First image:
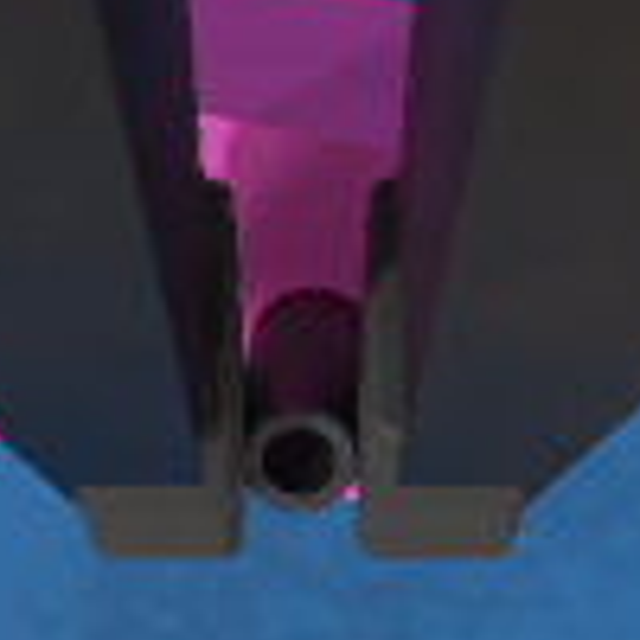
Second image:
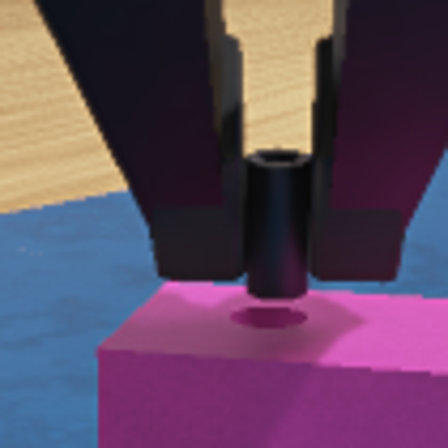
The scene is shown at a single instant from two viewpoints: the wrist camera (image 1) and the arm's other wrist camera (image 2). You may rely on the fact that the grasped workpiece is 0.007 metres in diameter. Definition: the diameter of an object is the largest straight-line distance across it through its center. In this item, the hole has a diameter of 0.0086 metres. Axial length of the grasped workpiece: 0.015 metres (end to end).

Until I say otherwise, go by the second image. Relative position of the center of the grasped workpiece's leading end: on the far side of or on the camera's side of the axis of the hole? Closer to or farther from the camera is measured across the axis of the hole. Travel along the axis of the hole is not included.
Camera's side

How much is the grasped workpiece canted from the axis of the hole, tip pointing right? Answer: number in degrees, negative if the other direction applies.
-1

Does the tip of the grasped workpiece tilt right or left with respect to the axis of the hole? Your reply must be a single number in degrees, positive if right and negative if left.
-1

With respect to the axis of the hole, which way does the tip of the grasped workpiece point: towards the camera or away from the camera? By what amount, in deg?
Away, 6°

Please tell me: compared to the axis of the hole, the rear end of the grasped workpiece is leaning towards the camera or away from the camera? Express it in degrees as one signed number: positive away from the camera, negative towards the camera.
-6
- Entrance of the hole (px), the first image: [313, 344]
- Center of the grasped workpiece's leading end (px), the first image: [302, 357]
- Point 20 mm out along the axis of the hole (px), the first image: [315, 514]
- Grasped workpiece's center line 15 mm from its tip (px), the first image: [299, 461]
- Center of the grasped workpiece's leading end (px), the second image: [276, 289]
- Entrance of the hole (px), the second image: [269, 317]
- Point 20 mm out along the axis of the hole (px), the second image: [270, 138]
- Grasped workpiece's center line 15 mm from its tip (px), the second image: [278, 157]
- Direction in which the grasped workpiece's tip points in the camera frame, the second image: [-0.02, 0.95, 0.31]
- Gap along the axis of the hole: 0.3 cm
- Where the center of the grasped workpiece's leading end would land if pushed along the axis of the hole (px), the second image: [276, 319]
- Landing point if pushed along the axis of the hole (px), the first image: [302, 331]
